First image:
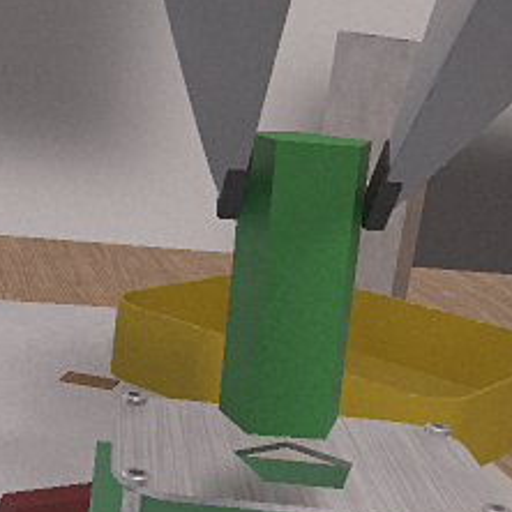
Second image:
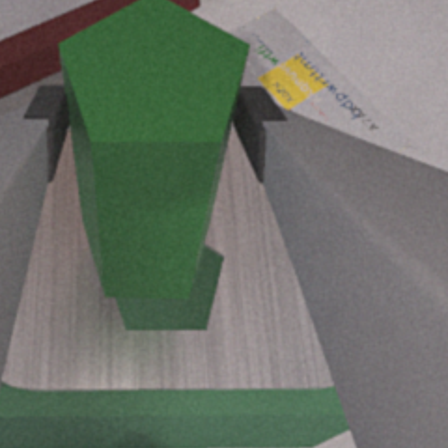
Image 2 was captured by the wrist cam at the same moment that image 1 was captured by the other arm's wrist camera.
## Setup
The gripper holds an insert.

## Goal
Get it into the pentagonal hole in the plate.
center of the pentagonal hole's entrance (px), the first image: (295, 464)
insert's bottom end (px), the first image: (280, 419)
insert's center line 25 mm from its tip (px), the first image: (291, 322)
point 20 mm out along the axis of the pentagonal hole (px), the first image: (308, 388)
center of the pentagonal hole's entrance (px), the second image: (164, 275)
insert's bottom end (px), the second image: (146, 243)
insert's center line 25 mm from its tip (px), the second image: (148, 196)
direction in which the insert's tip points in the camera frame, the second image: [0.00, 0.57, 0.82]
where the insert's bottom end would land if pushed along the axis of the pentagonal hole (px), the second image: (144, 258)
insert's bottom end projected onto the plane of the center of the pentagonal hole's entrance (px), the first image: (274, 456)
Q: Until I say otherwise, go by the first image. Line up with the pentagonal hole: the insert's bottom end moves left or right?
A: right
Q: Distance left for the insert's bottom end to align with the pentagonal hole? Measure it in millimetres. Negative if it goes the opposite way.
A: -6
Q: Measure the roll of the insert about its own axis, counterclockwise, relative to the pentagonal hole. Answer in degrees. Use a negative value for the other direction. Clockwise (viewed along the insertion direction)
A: -1
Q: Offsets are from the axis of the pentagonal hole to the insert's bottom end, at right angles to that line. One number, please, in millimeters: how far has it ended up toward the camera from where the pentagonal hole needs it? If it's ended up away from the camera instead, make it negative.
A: -3 mm
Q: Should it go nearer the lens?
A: Yes
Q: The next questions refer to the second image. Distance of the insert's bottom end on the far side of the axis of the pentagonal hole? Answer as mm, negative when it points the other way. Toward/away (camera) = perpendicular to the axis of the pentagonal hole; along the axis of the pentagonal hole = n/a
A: 3
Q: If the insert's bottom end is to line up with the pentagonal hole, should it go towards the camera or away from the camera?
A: towards
